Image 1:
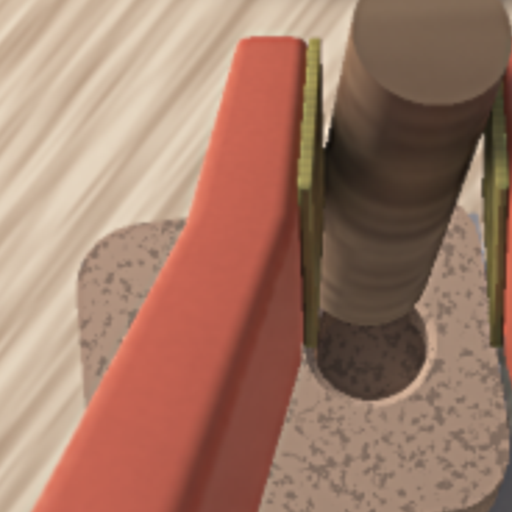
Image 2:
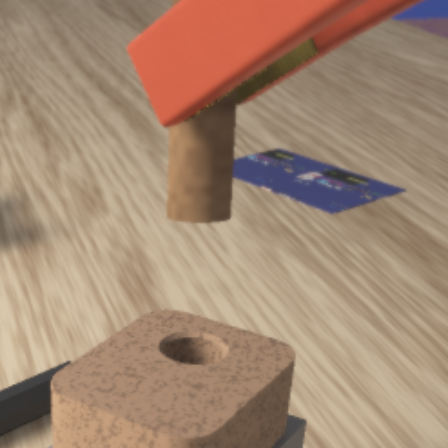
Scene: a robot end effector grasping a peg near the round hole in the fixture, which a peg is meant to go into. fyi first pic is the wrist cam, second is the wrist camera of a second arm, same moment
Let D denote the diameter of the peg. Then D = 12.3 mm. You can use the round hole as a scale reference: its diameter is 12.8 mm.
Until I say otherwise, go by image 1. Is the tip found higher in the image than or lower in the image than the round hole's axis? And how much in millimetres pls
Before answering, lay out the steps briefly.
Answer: Tip at [365, 265], round hole at [370, 341]
Gap along the axis ≈ 28.3 mm
Pushed straight in, it lands at [370, 333]
Its miss has a component of 8.0 px up in the image
Scale that way ≈ 8.9 px/mm
Offset = 8.0 / 8.9 = 0.9 mm
Final answer: Higher, 0.9 mm
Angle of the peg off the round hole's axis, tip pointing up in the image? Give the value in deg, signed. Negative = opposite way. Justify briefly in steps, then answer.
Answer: Tip at [365, 265]
30 mm back along its center line: [406, 125]
If it were straight, that would be at [358, 168]
The difference has a component of 45.4 px up in the image
At about 11.54 px/mm, that's 45.4 / 11.54 = 3.9 mm
Its rear end leans asin(3.9 / 30) = 7° that way, so its tip points down in the image
Final answer: -7
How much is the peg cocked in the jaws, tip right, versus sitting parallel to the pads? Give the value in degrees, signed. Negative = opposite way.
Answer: -7
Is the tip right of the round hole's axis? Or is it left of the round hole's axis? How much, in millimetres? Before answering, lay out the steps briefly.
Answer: Tip at [365, 265], round hole at [370, 341]
Gap along the axis ≈ 28.3 mm
Pushed straight in, it lands at [370, 333]
Its miss has a component of 0.3 px left
Scale that way ≈ 9.09 px/mm
Offset = 0.3 / 9.09 = 0.0 mm
Final answer: 0.0 mm
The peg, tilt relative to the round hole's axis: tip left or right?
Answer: Left
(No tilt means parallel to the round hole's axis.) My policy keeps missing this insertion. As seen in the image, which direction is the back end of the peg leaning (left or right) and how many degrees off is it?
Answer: Right, 7 degrees
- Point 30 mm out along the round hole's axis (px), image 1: [365, 270]
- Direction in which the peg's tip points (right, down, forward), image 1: [-0.13, 0.45, 0.88]
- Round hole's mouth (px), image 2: [193, 347]
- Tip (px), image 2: [198, 217]
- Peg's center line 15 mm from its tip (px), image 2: [201, 136]
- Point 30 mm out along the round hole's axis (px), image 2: [203, 209]
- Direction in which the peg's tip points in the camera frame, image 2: [0.00, 0.93, 0.37]
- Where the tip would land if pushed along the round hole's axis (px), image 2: [190, 346]
